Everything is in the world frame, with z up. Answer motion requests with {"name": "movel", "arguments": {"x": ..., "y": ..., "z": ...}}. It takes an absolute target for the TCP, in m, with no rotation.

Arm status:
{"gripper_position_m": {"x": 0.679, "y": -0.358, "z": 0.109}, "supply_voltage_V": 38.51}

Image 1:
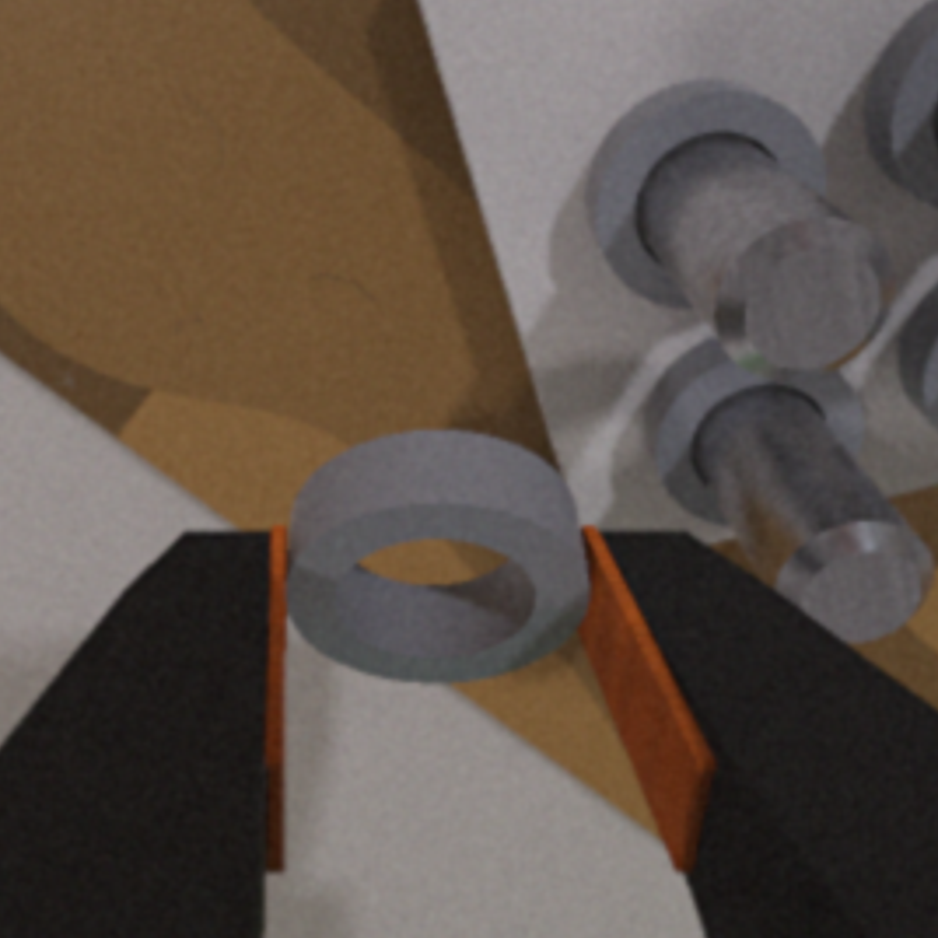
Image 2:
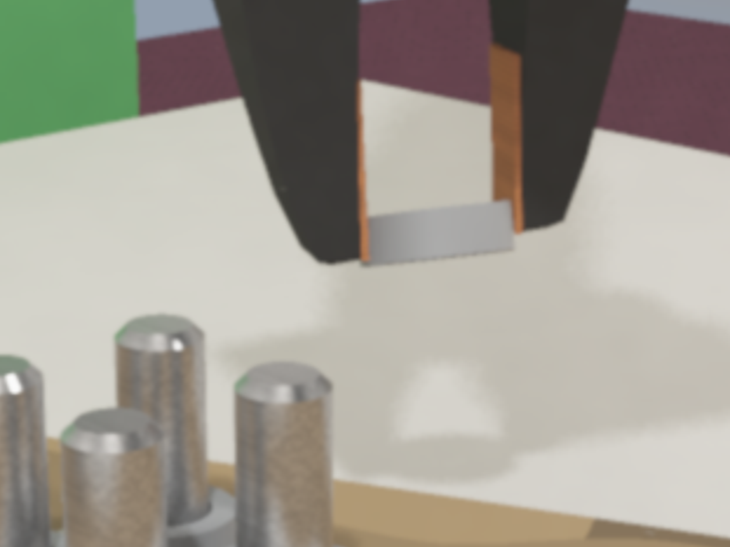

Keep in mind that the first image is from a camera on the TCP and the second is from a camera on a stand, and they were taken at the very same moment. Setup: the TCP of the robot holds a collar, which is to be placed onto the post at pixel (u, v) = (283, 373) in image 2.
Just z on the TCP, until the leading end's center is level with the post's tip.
{"name": "movel", "arguments": {"x": 0.679, "y": -0.358, "z": 0.099}}
